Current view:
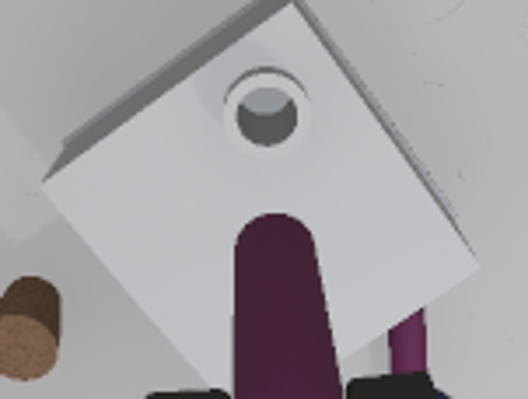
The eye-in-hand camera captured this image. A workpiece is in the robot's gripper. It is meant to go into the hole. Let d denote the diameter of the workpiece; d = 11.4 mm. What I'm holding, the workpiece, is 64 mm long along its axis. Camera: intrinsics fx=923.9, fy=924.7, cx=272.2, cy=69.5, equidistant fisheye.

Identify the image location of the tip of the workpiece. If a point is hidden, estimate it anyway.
[274, 246]

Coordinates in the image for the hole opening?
[267, 116]

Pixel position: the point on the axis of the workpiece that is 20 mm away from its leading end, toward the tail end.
[280, 309]

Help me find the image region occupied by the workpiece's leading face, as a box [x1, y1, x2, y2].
[244, 218, 304, 274]

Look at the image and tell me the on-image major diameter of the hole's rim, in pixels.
62

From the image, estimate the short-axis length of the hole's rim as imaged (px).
59

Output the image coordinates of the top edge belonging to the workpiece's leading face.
[274, 218]

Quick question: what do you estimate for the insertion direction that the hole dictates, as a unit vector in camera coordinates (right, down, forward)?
[-0.03, -0.21, 0.98]

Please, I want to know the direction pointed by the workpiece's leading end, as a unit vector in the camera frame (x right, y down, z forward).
[-0.03, -0.21, 0.98]

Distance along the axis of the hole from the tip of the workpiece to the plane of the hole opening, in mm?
Hard to tell when looking along the axis: roughly 71 to 93 mm. A look from the side would settle it.

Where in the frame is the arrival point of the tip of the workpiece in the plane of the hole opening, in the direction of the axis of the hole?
[264, 113]

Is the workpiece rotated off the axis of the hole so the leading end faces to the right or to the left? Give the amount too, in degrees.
0°

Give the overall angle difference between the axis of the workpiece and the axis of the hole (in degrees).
0
